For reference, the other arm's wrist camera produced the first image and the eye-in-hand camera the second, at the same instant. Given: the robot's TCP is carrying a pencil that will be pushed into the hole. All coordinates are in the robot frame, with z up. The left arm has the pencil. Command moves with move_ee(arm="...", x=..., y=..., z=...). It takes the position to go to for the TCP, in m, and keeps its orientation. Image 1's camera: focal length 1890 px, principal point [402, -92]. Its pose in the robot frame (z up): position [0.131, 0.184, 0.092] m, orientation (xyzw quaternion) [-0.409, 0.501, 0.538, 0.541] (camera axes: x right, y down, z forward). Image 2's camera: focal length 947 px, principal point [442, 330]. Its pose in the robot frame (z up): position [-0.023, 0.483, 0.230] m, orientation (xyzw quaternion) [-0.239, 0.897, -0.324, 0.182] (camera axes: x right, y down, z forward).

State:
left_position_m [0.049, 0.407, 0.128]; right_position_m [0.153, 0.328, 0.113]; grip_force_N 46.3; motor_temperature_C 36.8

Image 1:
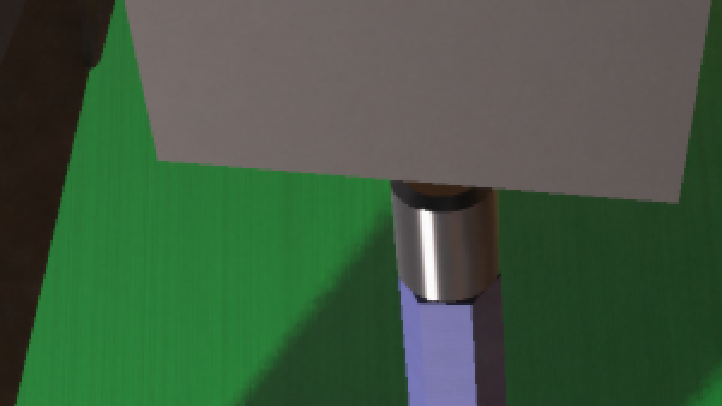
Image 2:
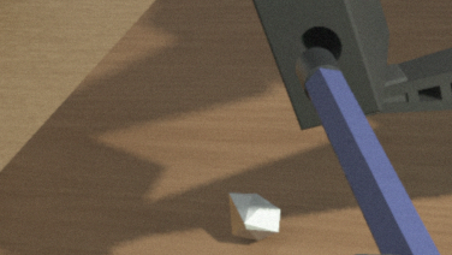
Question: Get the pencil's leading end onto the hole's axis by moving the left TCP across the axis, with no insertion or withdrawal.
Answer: move_ee(arm="left", x=0.049, y=0.407, z=0.128)
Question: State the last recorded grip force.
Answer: 46.3 N
